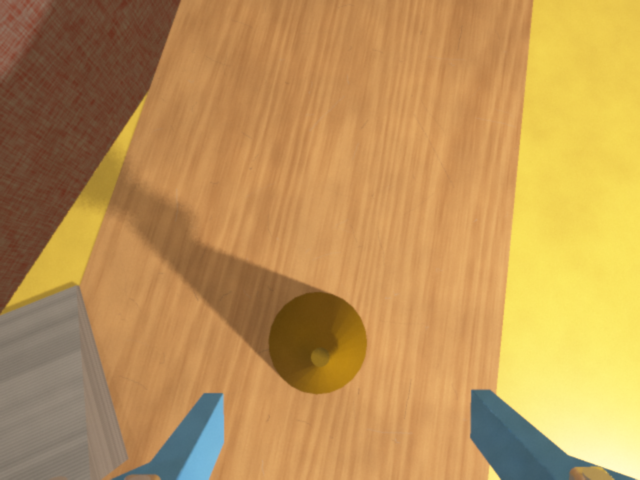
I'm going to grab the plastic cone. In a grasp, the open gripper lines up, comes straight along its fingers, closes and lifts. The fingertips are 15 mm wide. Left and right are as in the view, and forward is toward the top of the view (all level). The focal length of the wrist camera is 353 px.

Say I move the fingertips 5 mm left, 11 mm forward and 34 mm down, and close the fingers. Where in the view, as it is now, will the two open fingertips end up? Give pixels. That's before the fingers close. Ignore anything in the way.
(233, 363) and (417, 360)

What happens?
It's held firmly, and lifts cleanly.

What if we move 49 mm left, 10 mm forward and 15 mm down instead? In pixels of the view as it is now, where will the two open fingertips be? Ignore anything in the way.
(93, 374) and (309, 371)

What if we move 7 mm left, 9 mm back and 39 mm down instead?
(230, 415) and (414, 413)

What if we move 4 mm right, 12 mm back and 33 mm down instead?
(255, 426) and (447, 423)

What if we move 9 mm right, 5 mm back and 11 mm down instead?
(257, 424) and (483, 421)

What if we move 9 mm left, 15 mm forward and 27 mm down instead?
(220, 356) and (414, 354)

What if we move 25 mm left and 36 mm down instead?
(182, 392) and (368, 390)

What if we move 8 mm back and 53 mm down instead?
(252, 403) and (420, 401)
